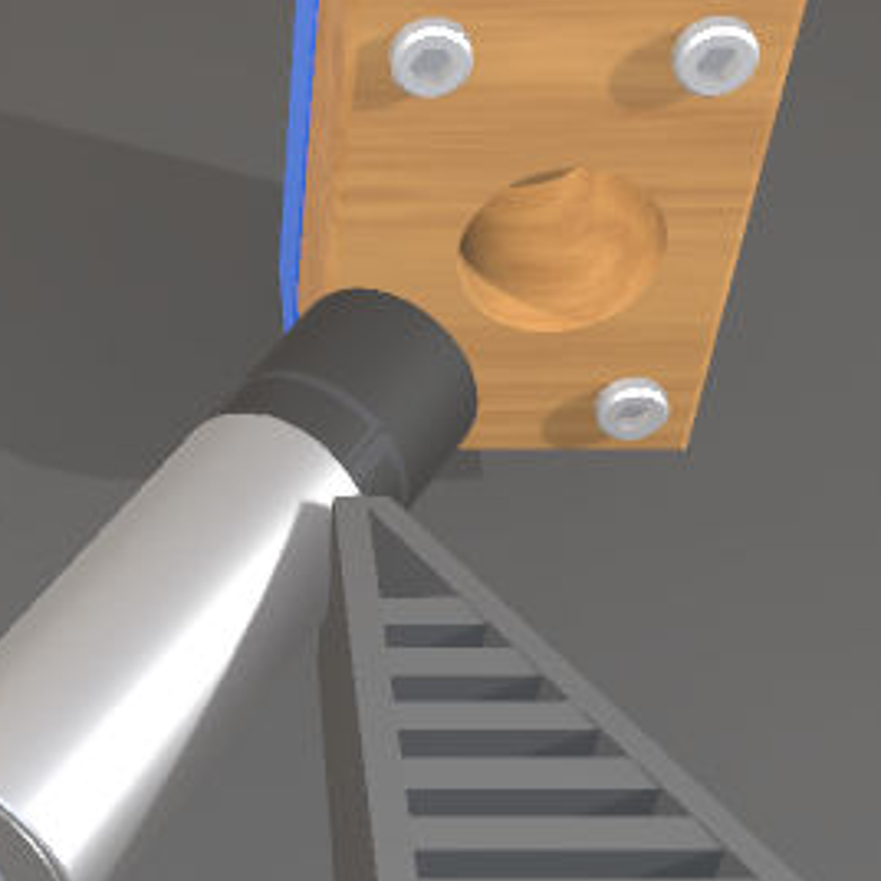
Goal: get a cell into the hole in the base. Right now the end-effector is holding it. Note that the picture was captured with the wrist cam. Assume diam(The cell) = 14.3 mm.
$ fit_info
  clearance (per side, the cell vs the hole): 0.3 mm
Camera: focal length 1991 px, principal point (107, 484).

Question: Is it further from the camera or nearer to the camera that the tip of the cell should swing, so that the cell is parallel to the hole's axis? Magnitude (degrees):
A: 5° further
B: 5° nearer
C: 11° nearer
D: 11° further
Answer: C

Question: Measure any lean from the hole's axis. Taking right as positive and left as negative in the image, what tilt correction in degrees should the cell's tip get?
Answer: -31°

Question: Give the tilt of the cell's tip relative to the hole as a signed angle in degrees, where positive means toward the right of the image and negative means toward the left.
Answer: +31°

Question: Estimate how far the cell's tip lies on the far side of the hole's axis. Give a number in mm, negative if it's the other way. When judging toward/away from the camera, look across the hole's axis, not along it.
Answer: 1.1
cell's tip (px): (387, 372)
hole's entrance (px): (561, 253)
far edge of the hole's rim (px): (572, 329)
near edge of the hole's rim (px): (549, 171)
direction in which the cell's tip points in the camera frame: [0.55, -0.58, 0.61]
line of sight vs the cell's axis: 45°
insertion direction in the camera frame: [0.01, -0.71, 0.71]
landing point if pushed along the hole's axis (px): (377, 302)
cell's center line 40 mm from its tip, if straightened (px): (452, 844)
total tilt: 33°
